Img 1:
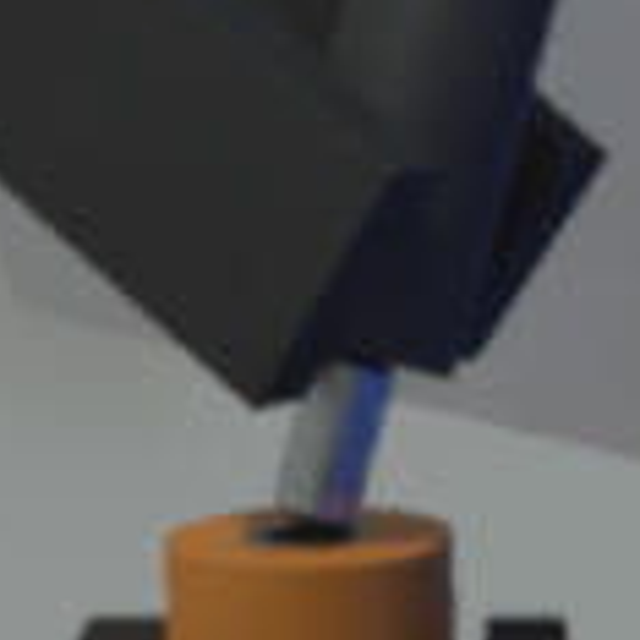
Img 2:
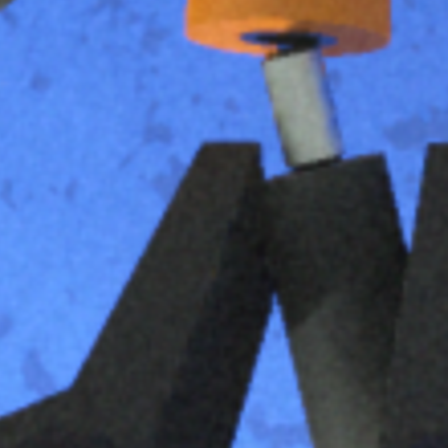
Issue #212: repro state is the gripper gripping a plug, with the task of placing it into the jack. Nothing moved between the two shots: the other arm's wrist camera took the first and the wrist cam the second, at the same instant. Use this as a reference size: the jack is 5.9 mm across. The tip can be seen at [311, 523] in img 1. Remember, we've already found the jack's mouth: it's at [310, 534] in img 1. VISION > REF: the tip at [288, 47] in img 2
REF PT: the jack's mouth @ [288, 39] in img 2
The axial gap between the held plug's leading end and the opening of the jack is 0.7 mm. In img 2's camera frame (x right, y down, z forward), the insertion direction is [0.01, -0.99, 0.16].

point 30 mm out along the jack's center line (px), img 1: [293, 40]
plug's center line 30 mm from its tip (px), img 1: [439, 52]
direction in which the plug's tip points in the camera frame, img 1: [-0.28, 0.96, 0.10]
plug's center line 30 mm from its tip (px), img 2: [366, 374]
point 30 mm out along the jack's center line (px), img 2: [275, 382]
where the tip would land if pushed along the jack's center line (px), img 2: [289, 39]
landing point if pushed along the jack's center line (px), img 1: [311, 534]
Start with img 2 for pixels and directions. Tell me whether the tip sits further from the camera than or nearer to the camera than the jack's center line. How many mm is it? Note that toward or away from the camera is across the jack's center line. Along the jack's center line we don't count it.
0 mm
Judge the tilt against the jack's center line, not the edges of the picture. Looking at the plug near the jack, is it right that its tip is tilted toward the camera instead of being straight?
Yes
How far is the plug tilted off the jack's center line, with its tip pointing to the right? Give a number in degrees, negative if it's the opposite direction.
-15
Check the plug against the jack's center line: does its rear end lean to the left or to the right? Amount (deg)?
right, 15°
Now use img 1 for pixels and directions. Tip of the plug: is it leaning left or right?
Left.
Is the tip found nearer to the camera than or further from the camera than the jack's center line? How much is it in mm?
0 mm
